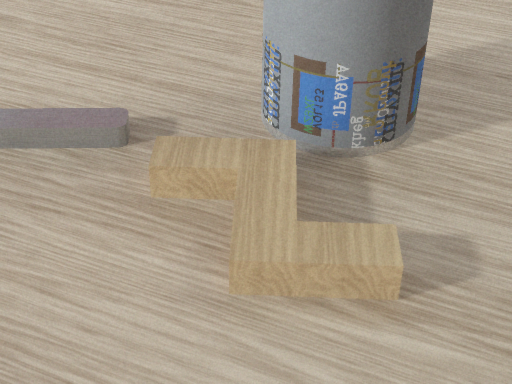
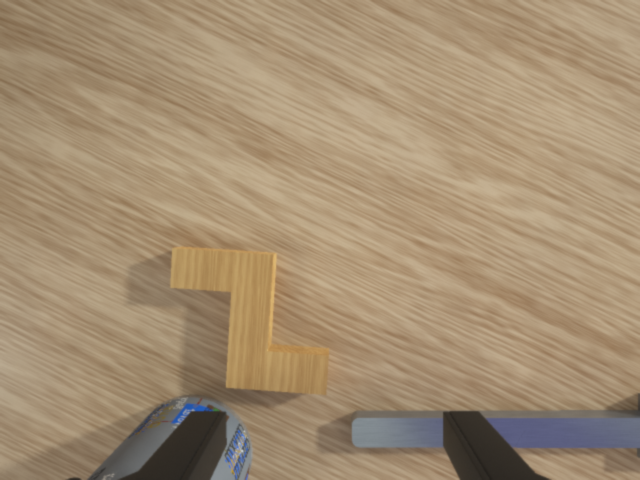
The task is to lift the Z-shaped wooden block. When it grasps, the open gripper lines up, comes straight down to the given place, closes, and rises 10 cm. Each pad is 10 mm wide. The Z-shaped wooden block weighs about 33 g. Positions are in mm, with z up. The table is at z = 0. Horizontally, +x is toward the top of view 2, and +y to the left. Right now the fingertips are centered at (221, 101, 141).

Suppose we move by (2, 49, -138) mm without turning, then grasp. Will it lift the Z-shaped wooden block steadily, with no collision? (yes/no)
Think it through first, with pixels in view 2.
Open fingertips: (200, 319) and (304, 318)
Their height above the table: 3 mm
Way in: clear.
The fingers overlap it by 12 mm from their tips.
Width at the pads: 23 mm
Once gripped, the pads press on it head-on.
Weight: about 33 g
Center of mass: (251, 318), 2 mm horizontally from the middle of where it's gripped
The pads can hold that.
Answer: yes

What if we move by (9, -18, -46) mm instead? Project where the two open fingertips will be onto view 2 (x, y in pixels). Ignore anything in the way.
(297, 352) and (458, 352)

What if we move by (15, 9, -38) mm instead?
(226, 343) and (393, 342)

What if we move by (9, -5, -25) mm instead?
(258, 371) and (440, 370)

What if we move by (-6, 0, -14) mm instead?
(236, 425) and (431, 426)

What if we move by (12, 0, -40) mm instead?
(251, 350) and (417, 350)

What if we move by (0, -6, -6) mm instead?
(250, 418) and (456, 419)
